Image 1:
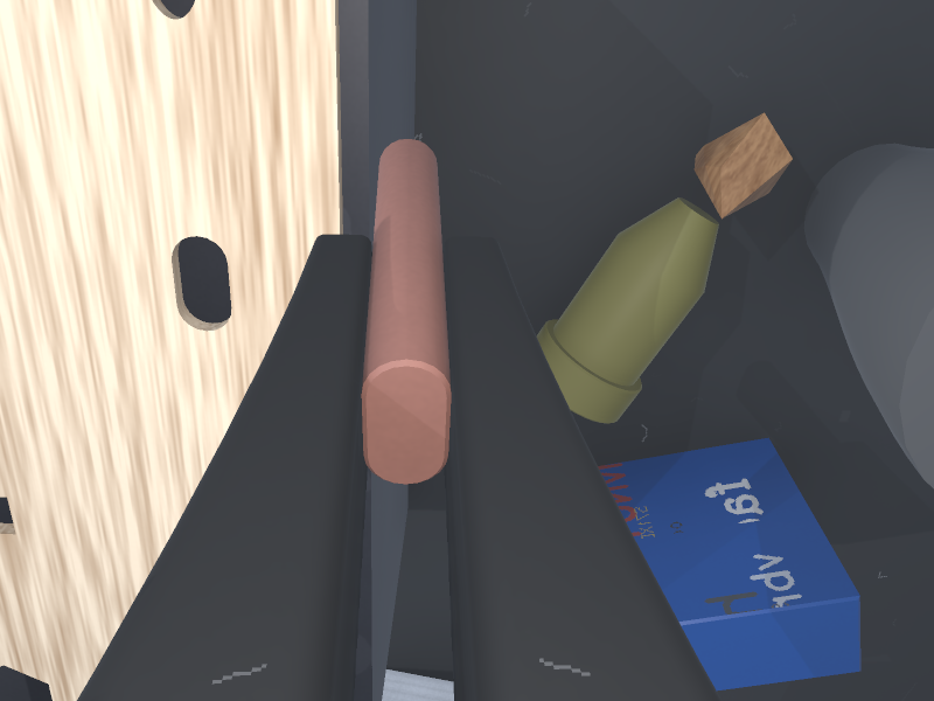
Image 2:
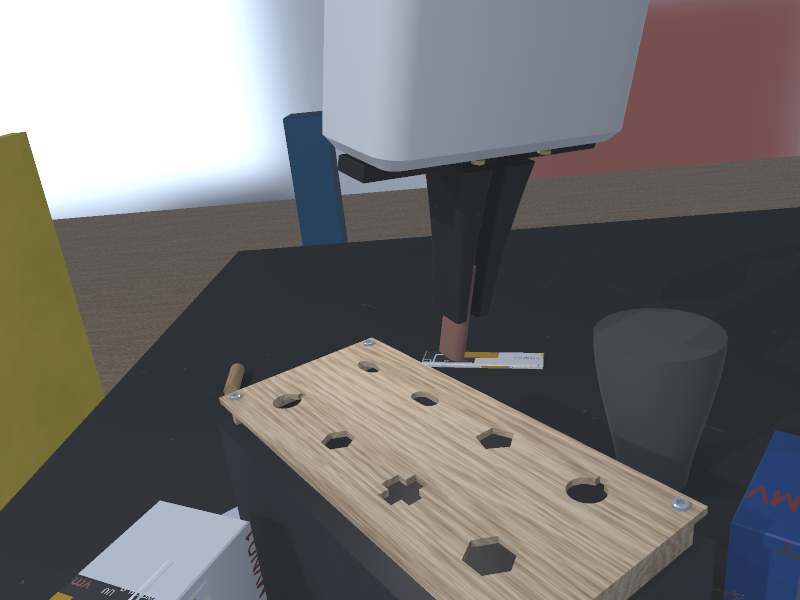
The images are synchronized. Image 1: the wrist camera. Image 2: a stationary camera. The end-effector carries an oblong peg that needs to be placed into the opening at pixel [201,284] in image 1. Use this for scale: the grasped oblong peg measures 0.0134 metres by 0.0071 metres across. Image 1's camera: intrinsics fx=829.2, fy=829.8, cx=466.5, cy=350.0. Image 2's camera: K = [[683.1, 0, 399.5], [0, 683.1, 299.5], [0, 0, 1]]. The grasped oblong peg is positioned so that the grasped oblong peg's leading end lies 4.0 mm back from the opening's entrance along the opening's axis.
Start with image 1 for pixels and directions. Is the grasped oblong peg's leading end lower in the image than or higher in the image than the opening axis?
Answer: Higher
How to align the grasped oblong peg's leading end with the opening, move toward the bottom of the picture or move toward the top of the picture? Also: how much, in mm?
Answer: Down, 14.5 mm
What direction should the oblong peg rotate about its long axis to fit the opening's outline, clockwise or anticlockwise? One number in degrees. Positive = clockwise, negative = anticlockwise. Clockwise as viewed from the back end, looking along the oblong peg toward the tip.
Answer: 0
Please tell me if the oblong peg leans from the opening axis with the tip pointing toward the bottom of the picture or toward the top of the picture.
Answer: Up
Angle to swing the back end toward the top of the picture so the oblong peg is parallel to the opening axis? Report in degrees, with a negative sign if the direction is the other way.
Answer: 10
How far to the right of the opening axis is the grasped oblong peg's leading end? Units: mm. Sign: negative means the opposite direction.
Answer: 29.1
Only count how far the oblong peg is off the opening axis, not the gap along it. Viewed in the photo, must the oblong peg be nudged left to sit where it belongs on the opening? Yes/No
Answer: Yes
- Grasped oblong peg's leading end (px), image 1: (408, 189)
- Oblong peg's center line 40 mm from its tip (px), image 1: (406, 392)
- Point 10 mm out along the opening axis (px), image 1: (177, 314)
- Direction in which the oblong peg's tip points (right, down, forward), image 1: [-0.05, -0.59, 0.81]
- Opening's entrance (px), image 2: (424, 398)
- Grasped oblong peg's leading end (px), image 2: (451, 354)
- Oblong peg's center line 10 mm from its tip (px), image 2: (453, 335)
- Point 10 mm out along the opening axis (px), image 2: (422, 376)
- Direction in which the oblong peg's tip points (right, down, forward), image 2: [-0.07, 0.89, 0.45]
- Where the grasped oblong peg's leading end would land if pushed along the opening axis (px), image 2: (452, 362)
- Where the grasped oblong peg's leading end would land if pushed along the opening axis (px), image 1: (410, 180)
